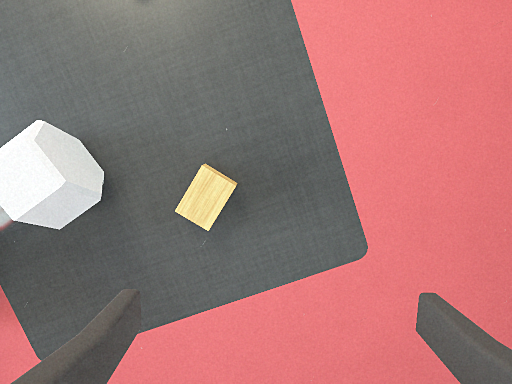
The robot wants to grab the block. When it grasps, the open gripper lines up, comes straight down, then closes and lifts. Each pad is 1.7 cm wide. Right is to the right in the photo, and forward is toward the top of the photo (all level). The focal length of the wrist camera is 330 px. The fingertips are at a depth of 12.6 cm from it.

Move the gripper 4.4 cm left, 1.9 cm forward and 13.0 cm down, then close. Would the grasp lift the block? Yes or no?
Yes
